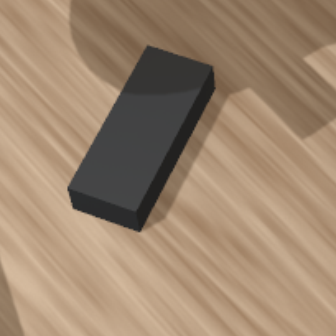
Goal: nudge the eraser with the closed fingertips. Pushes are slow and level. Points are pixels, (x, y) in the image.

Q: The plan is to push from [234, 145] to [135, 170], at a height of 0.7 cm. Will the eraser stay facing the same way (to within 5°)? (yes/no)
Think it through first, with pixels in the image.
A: In the image, it goes mostly left.
The center of mass is at [143, 136].
The push's line passes below the center of mass.
Pushing left, below the center of mass, turns it clockwise.
Answer: no
